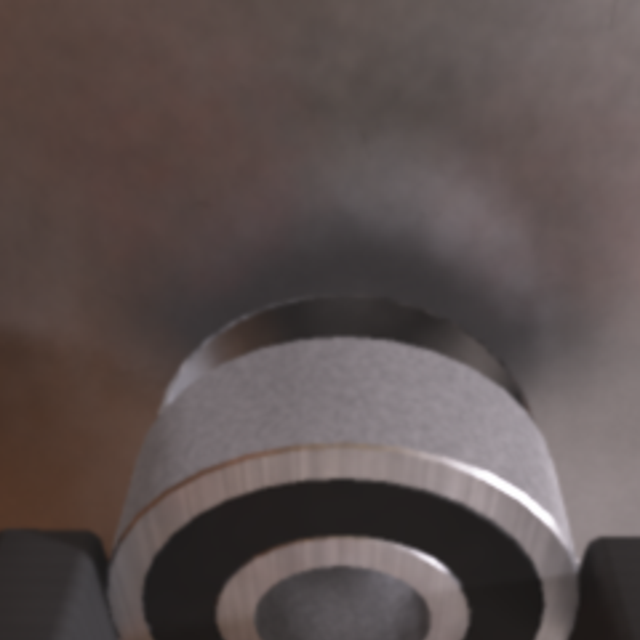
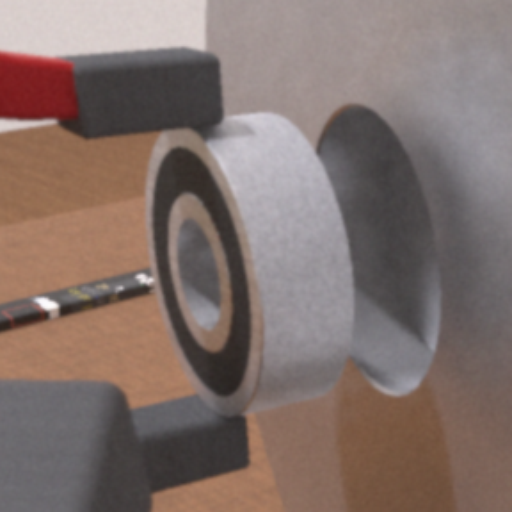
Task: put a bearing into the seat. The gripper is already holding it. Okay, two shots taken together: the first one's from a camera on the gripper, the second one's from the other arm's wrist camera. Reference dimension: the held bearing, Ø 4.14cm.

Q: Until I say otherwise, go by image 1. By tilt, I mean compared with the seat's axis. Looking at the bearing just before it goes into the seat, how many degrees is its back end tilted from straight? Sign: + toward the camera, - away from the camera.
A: -4°

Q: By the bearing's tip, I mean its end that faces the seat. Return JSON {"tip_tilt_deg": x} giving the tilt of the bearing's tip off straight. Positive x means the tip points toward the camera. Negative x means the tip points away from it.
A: {"tip_tilt_deg": 4}

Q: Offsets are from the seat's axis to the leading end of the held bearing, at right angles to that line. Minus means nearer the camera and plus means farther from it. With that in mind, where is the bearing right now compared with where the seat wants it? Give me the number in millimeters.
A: -4 mm

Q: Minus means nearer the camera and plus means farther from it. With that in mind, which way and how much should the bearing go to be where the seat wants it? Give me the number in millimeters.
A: +4 mm
